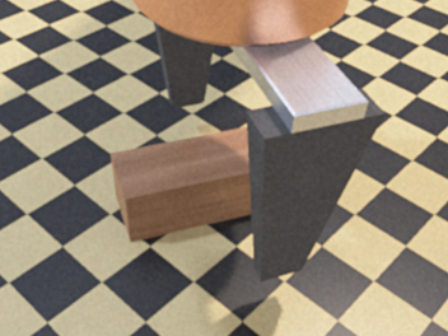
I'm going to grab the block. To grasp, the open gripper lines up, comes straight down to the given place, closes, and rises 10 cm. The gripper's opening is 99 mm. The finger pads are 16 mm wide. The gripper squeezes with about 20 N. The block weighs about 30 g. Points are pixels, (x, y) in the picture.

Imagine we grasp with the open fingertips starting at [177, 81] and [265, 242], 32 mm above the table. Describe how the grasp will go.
The fingers miss it, and close on air.
